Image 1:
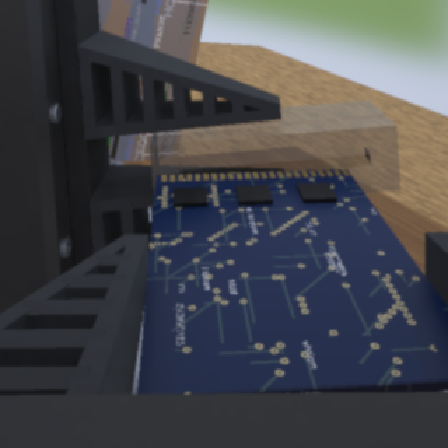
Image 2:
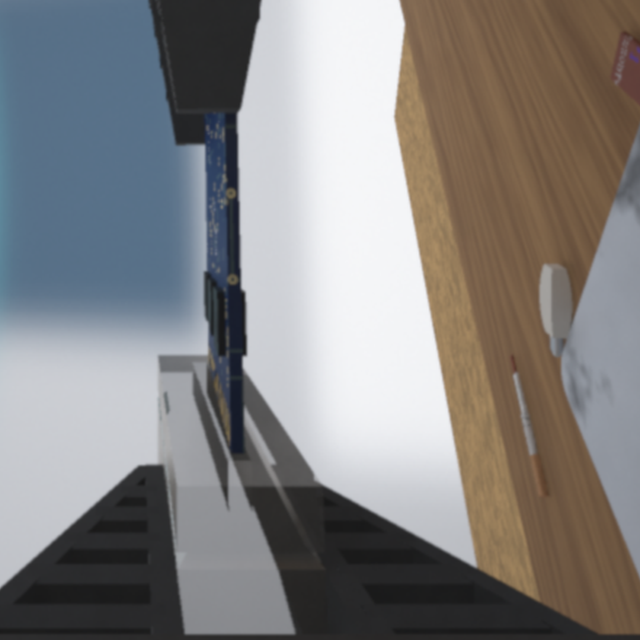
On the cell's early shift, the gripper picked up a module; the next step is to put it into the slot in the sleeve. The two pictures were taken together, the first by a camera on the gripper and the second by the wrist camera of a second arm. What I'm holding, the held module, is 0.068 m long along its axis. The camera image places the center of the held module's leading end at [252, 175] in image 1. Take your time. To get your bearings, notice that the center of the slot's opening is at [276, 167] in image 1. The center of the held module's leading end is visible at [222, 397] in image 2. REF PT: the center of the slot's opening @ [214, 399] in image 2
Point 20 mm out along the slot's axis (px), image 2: [213, 274]
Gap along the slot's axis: 2.2 mm
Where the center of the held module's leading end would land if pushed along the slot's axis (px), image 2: [222, 412]
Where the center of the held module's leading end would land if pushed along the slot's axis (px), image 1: [251, 171]
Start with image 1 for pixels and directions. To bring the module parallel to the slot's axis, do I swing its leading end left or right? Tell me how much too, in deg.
1.5° right
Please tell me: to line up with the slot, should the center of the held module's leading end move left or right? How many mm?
6.1 mm right
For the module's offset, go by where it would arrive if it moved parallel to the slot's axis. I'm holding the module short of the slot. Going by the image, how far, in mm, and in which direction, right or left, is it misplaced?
6.1 mm, left
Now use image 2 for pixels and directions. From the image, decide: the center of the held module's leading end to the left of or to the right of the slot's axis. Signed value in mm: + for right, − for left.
+1.2
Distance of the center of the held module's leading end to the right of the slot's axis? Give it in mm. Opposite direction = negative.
+1.2
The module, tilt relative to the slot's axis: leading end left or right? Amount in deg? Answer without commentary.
0.2° right
